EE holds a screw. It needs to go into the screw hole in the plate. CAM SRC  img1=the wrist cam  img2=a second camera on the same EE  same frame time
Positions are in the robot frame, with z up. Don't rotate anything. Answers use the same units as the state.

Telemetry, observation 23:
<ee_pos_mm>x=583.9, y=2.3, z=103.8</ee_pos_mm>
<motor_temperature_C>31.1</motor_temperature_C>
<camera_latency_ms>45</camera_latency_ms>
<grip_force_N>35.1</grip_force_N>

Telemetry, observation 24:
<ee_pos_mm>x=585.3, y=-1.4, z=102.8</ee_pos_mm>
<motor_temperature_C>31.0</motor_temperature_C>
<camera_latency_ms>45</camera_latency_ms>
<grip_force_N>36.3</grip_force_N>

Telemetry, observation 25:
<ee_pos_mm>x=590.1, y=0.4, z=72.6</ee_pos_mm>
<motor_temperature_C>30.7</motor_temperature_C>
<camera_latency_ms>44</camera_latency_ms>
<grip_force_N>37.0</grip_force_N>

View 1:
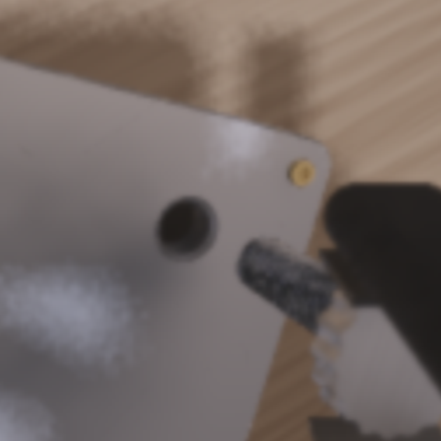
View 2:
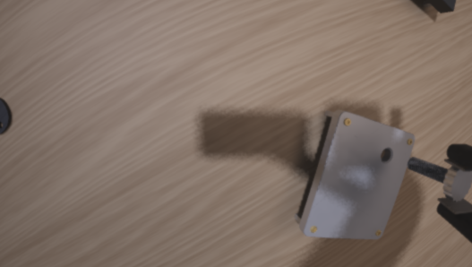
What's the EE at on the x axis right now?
590.1
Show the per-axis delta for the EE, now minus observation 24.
x=4.8, y=1.8, z=-30.2
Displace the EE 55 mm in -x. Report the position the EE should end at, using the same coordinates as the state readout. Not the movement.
x=535.1, y=0.4, z=72.6
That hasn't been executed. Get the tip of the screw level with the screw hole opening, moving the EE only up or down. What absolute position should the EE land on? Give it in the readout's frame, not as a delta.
x=590.1, y=0.4, z=53.8
